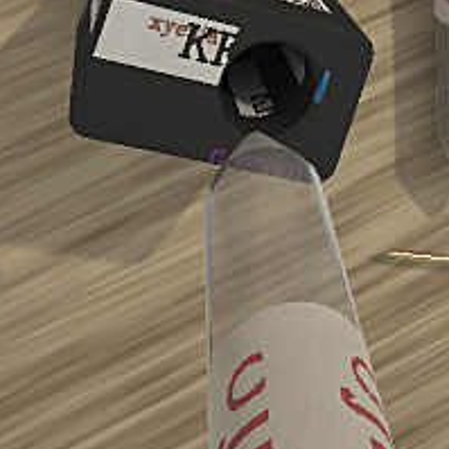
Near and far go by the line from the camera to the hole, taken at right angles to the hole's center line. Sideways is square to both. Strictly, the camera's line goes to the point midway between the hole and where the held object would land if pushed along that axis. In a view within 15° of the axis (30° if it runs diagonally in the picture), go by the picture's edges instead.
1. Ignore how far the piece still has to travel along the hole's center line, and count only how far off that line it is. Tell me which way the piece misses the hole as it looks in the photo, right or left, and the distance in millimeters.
Left, 8 millimeters

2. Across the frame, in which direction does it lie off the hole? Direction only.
left

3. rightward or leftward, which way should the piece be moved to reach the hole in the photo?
rightward

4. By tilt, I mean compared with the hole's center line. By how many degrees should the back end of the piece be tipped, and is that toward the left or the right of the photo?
5.9°, toward the right.

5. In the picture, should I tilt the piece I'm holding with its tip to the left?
Yes

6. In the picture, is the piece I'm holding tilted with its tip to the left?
No
